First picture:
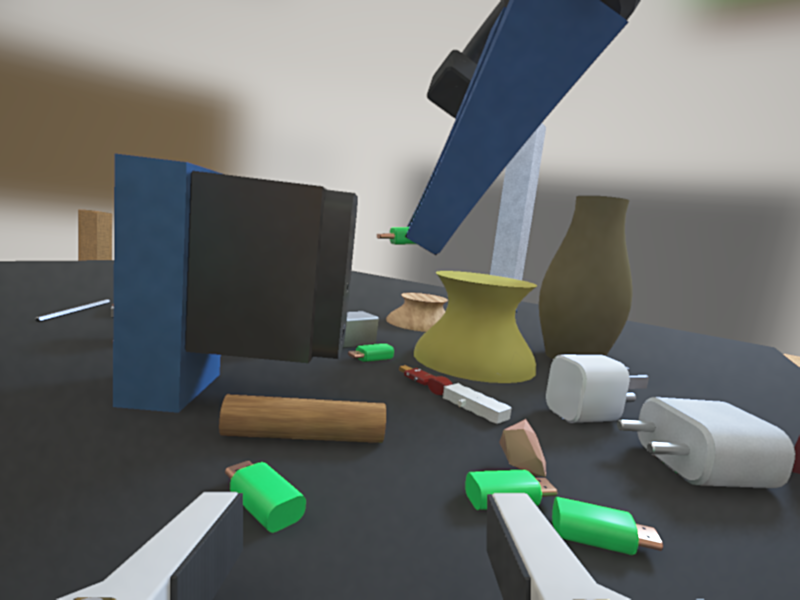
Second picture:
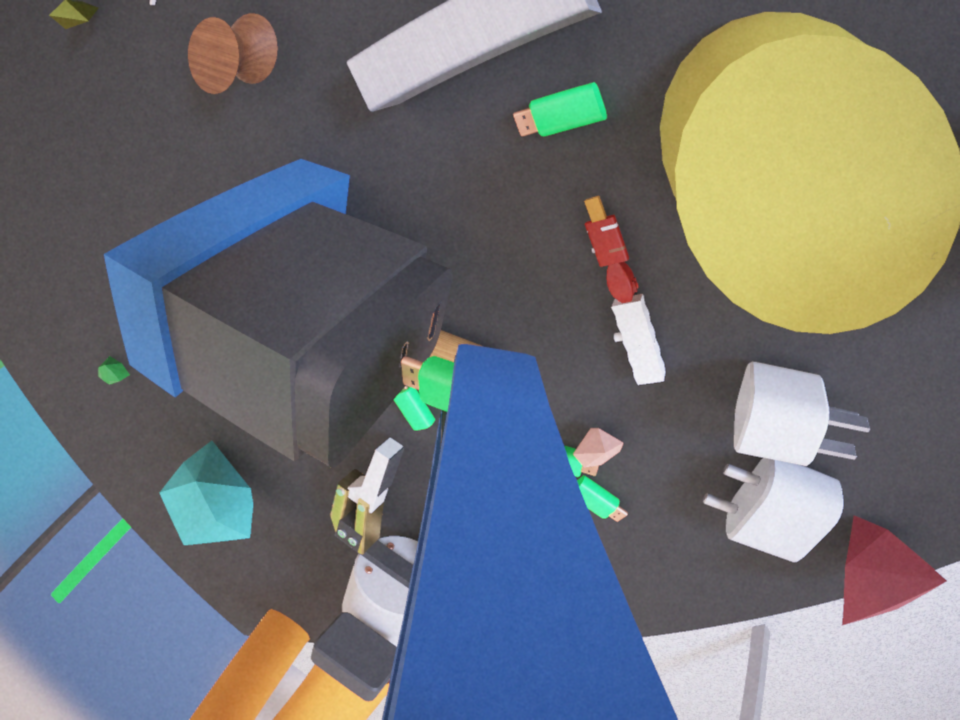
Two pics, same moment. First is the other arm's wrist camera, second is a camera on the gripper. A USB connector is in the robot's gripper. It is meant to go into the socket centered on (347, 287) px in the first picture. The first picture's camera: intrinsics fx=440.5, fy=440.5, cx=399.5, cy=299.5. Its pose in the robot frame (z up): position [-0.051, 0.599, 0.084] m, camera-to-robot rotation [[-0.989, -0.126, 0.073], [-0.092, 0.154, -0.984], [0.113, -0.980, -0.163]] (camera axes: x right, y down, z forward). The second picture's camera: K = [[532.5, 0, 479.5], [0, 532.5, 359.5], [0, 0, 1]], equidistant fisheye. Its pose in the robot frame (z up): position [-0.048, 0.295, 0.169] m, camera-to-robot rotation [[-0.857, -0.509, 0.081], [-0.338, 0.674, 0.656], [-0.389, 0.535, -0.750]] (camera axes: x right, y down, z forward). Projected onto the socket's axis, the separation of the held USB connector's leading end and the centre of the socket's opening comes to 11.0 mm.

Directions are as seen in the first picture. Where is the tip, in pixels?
(378, 236)

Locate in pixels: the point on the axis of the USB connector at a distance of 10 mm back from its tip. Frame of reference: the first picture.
(398, 235)

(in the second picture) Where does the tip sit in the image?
(404, 370)

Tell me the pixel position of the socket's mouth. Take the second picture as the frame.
(403, 354)

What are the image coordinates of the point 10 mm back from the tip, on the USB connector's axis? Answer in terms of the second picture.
(437, 382)

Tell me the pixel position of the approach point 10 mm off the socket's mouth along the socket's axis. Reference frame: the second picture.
(431, 368)

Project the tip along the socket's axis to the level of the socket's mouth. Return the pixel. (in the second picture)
(367, 352)

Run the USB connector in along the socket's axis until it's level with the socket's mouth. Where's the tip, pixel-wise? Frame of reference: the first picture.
(354, 233)

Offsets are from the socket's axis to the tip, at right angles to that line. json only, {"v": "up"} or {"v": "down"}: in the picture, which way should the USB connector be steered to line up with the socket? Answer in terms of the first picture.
{"v": "down"}

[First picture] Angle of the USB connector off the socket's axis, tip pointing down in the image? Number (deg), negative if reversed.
+8

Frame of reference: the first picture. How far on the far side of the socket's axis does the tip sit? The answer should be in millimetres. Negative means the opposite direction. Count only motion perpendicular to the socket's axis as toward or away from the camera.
+15

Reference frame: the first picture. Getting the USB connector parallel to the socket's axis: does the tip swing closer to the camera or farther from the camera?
Farther

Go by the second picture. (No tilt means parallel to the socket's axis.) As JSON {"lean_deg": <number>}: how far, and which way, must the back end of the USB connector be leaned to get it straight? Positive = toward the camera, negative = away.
{"lean_deg": -15}

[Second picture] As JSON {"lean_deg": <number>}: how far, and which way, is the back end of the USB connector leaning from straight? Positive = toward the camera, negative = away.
{"lean_deg": 15}
